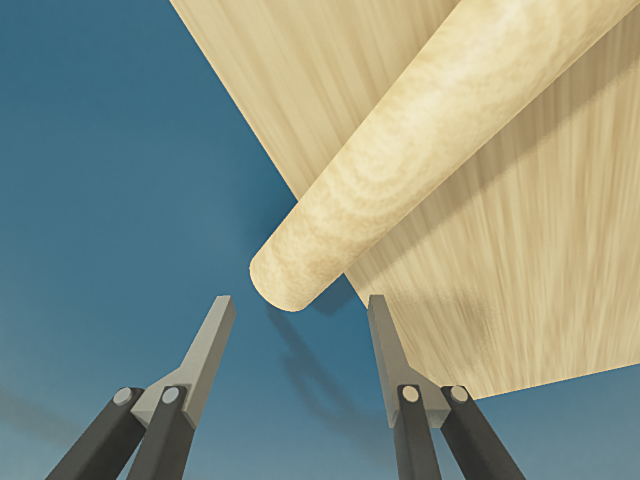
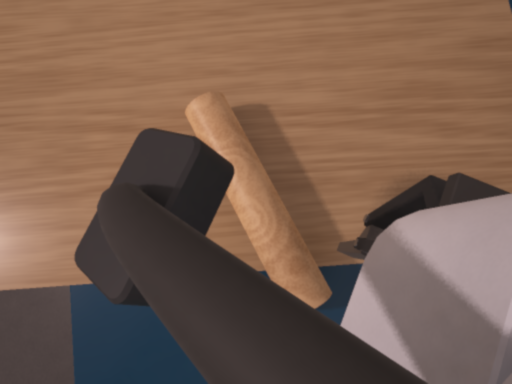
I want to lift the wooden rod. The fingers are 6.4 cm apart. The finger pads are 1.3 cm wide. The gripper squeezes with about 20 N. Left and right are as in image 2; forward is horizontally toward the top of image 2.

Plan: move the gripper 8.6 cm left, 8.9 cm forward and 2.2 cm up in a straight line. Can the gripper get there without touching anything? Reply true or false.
true
